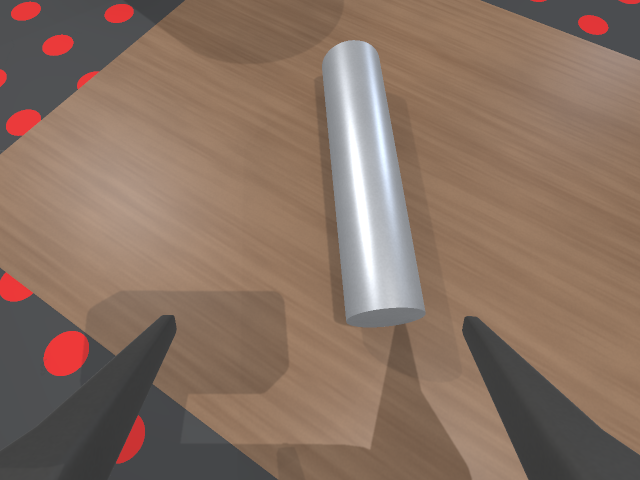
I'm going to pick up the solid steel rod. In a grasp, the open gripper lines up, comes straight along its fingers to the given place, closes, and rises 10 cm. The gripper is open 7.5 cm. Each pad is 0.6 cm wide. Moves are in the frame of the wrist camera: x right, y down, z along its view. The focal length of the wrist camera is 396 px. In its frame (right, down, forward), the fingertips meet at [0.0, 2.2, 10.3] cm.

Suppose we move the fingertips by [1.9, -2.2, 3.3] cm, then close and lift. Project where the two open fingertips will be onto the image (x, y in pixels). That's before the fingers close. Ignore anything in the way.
[267, 238] and [484, 239]

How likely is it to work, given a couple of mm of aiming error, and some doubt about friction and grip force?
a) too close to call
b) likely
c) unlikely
a

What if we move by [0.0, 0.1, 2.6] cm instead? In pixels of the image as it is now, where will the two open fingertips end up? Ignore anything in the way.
[204, 309] and [434, 310]

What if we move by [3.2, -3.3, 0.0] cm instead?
[299, 194] and [586, 195]

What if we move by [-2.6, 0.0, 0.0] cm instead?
[76, 322] and [363, 324]

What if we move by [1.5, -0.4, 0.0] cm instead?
[233, 306] and [520, 308]

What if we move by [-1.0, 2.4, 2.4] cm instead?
[171, 383] and [404, 384]
